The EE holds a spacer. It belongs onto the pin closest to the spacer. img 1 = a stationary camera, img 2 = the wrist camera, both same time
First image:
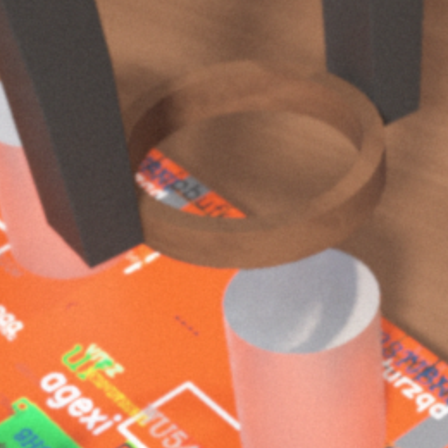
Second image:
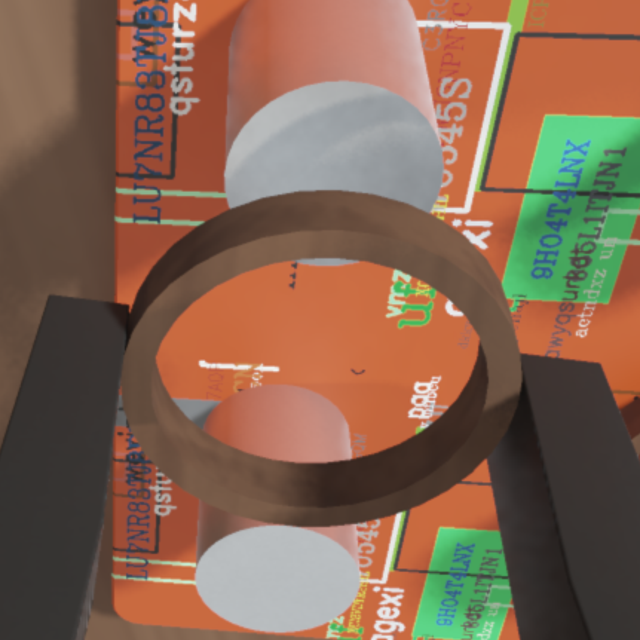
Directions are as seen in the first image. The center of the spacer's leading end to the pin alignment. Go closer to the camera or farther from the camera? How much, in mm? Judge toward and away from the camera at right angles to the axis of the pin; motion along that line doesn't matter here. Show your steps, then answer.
The first image: leading end at (250, 179), pin at (301, 298)
The second image: leading end at (313, 349), pin at (332, 178)
Let g be the gap along the axis, d the offset away from the first image's camera, and s the offset to the right in the first image
s ≈ -5.3 mm
In the first image it looks 17.2 mm out along the axis: 0.73 g + 0.69 d + 0.01 s = 17.2
In the second image it looks -3.1 mm across the axis (right is positive): -0.72 d - 0.7 s = -3.1
Solving: g = 14.7 mm, d = 9.5 mm
Answer: closer, 9.5 mm

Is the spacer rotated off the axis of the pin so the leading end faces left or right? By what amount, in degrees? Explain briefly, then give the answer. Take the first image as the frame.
Leading end at (250, 179)
10 mm back along its center line: (243, 122)
If it were straight, that would be at (243, 122)
The difference has a component of 0.0 px right
At about 7.46 px/mm, that's 0.0 / 7.46 = 0.0 mm
Its back end leans asin(0.0 / 10) = 0° that way
Answer: 0 deg

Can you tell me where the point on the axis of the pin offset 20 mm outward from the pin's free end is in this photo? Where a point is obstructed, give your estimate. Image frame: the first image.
(291, 190)

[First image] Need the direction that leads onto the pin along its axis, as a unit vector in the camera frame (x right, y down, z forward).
[-0.01, 0.74, 0.67]

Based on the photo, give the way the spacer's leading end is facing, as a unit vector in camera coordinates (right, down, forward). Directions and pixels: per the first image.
[-0.01, 0.74, 0.67]

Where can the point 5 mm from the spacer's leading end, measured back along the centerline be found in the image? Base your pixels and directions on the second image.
(315, 381)

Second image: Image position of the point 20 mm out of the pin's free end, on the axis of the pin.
(341, 294)

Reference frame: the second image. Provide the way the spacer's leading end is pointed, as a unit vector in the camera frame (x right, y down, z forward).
[0.12, -0.67, 0.73]

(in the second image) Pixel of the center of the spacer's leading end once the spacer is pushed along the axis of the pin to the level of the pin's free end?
(309, 263)

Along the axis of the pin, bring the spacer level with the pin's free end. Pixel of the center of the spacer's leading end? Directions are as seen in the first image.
(259, 257)

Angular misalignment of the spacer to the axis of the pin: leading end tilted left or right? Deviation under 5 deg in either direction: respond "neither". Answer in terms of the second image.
neither
